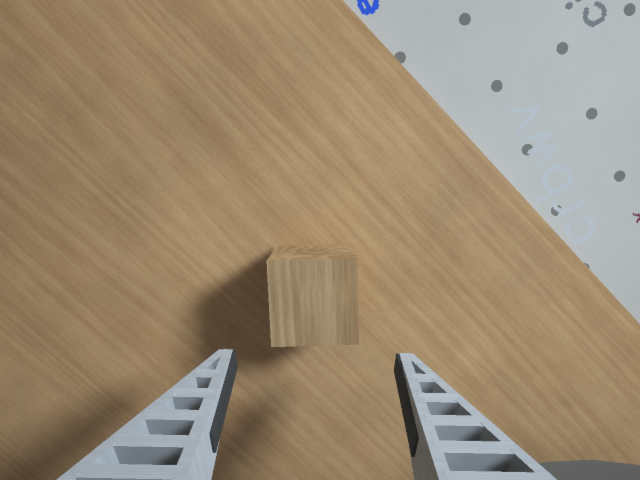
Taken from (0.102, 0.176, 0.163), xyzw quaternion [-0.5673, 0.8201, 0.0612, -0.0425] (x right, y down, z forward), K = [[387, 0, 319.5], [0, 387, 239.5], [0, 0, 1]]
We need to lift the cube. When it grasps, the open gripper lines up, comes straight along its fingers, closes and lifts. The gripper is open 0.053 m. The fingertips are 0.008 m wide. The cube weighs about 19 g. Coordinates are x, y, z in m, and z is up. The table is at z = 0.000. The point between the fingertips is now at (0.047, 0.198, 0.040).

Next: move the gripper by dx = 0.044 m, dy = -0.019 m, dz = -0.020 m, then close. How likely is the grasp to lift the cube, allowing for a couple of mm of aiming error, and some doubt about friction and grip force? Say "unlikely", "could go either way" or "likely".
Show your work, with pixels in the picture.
Open fingertips: (249, 210) and (393, 213)
Their height above the table: 0.020 m
Way in: clear.
Between the pads: nothing. They close 0.006 m to the side of it.
Answer: unlikely
